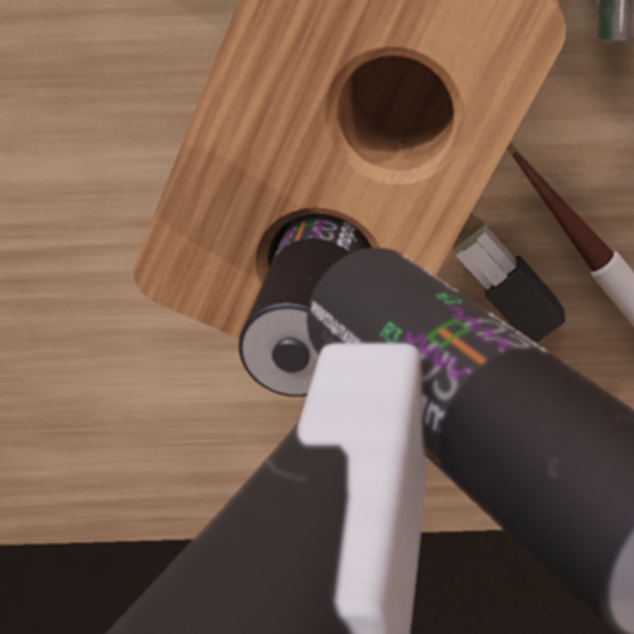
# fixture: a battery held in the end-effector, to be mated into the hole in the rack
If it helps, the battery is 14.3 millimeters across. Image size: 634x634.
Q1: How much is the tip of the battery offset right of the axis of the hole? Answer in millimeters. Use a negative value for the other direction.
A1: +2.3
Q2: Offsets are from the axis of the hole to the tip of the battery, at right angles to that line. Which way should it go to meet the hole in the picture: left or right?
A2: Left
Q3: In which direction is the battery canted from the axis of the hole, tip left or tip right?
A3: left
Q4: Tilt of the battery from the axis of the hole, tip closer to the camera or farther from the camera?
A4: farther
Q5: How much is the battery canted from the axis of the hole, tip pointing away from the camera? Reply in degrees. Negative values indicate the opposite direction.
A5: +11
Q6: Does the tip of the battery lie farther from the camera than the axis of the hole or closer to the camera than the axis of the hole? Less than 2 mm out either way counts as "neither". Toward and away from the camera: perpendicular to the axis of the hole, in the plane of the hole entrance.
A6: farther
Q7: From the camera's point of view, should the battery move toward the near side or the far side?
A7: Toward the near side.
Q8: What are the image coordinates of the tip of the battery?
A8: (366, 309)
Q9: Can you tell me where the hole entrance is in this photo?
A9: (395, 117)
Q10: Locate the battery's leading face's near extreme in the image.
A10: (376, 246)
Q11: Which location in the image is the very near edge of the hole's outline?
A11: (409, 60)
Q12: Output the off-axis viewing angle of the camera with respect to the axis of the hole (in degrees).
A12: 17 deg
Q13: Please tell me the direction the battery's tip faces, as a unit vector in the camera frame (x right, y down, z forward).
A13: [-0.55, -0.40, 0.73]
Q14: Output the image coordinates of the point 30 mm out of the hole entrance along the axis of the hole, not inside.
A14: (375, 189)
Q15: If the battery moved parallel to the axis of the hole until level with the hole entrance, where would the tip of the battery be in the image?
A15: (399, 165)
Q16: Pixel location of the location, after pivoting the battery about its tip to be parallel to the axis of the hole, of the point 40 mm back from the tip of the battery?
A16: (310, 552)
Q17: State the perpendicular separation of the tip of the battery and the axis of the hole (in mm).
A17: 7.2 mm
